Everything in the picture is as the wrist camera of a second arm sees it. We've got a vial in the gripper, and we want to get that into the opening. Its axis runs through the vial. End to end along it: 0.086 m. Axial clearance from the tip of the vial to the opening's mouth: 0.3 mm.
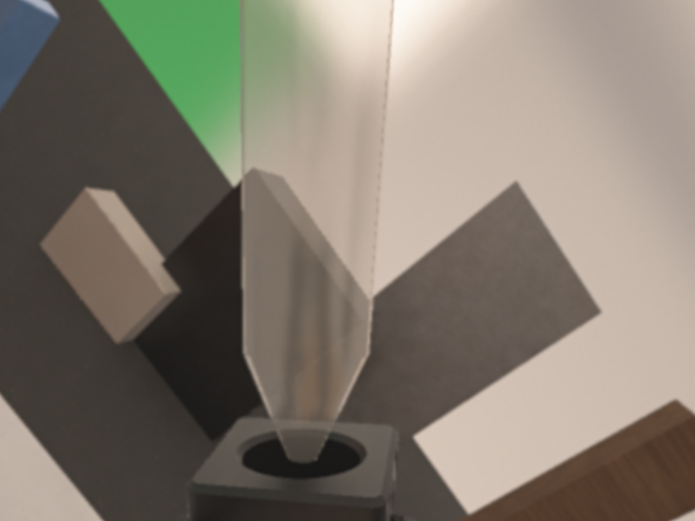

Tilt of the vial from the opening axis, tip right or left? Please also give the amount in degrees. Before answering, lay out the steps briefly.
Tip at [302, 457]
50 mm back along its center line: [313, 97]
If it were straight, that would be at [305, 95]
The difference has a component of 8.2 px right
At about 7.73 px/mm, that's 8.2 / 7.73 = 1.1 mm
Its rear end leans asin(1.1 / 50) = 1° that way, so its tip points left
=> Left, 1°
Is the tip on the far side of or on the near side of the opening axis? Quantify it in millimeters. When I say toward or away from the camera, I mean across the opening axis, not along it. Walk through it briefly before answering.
Tip at [302, 457], opening at [300, 451]
Gap along the axis ≈ 0.3 mm
Pushed straight in, it lands at [302, 458]
Its miss has a component of 7.2 px to the near side
Scale that way ≈ 2.29 px/mm
Offset = 7.2 / 2.29 = 3.1 mm
=> Near side, 3.1 mm
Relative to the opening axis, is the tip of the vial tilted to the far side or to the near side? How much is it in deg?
Near side, 3°
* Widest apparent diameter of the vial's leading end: 29 px
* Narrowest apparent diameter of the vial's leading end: 10 px
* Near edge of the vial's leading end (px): [302, 462]
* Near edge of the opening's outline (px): [300, 476]
